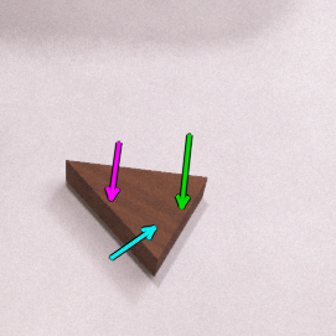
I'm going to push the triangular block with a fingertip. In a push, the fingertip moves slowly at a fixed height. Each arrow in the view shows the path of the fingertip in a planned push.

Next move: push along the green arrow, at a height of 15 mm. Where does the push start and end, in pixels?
From [189, 135] to [181, 206]

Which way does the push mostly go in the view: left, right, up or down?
down

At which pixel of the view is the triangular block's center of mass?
[141, 207]

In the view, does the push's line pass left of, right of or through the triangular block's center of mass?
Right of it

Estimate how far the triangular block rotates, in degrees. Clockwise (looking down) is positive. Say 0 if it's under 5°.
29
